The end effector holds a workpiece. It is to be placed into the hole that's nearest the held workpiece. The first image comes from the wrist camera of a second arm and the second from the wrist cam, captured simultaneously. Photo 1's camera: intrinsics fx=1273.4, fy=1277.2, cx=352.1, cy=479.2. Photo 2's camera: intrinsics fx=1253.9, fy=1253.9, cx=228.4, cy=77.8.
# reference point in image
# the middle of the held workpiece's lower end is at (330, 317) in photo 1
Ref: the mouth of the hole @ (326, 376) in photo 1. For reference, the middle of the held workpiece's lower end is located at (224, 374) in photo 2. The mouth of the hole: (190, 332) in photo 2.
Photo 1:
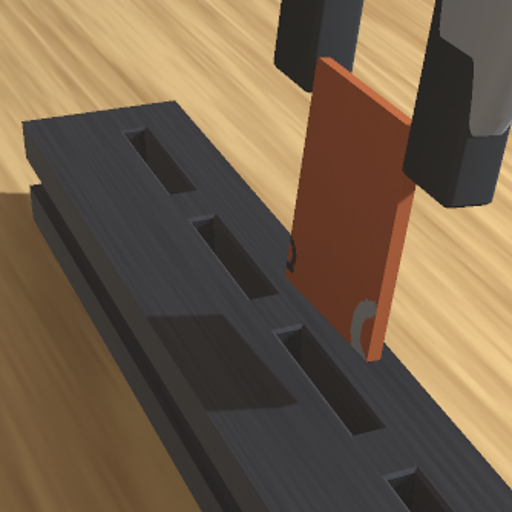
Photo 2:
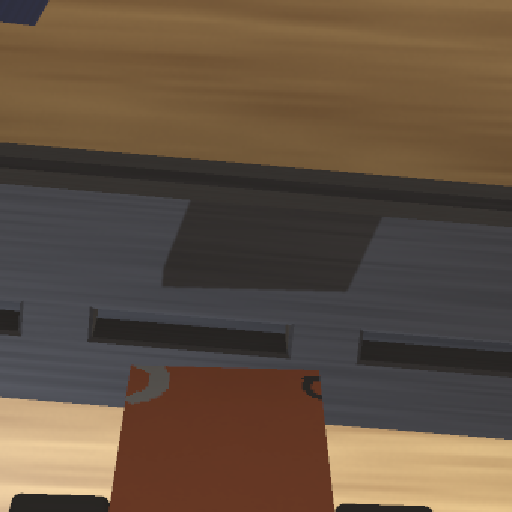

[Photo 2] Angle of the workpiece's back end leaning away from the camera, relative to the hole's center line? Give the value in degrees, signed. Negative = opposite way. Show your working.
If it were straight, the workpiece would be seen about 25° from end-on
It's seen about 32° from end-on
Its back end leans 32 - 25 = 7° away from the camera, so its leading end points towards the camera
So: 7

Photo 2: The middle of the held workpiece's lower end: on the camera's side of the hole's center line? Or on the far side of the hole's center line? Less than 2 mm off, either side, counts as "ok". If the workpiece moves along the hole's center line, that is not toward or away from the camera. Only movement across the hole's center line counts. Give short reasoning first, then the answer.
Photo 2: leading end at (224, 374), hole at (190, 332)
Photo 1: leading end at (330, 317), hole at (326, 376)
Let g be the gap along the axis, d the offset away from photo 2's camera, and s the offset to the right in photo 2
s ≈ 4.7 mm
In photo 2 it looks 4.8 mm out along the axis: 0.39 g + 0.92 d - 0.03 s = 4.8
In photo 1 it looks 8.2 mm out along the axis: 0.82 g + 0.27 d + 0.5 s = 8.2
Solving: g = 6.2 mm, d = 2.7 mm
So: Far side

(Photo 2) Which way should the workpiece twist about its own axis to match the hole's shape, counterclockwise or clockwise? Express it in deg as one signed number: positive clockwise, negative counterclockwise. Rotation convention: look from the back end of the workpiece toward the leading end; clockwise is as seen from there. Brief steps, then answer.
Across its leading end, its midline runs from (130, 371) to (318, 376)
Matched to the hole, that would run from (130, 366) to (318, 381)
So it's rolled about 3° counterclockwise
So: 3

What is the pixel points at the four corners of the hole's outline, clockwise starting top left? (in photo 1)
(275, 331), (301, 325), (380, 426), (353, 432)

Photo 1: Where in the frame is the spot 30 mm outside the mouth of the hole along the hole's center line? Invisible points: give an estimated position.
(335, 176)

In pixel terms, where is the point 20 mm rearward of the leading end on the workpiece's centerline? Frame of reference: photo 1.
(353, 182)

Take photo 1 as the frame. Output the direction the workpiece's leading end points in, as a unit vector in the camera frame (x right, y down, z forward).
[-0.16, 0.80, 0.58]

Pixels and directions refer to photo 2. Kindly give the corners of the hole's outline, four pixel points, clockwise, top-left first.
(93, 309), (290, 326), (287, 355), (91, 338)

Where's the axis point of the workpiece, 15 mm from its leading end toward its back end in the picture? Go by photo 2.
(223, 445)

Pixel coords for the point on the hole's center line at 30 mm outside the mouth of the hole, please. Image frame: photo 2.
(181, 443)

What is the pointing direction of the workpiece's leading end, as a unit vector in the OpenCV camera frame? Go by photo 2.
[0.01, -0.33, 0.94]

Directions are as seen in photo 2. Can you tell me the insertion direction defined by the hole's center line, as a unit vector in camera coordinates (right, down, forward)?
[0.00, -0.20, 0.98]

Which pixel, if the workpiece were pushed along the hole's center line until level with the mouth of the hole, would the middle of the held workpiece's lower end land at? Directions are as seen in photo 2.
(225, 353)

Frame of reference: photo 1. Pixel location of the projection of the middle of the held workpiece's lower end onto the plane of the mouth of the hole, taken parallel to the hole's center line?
(328, 354)
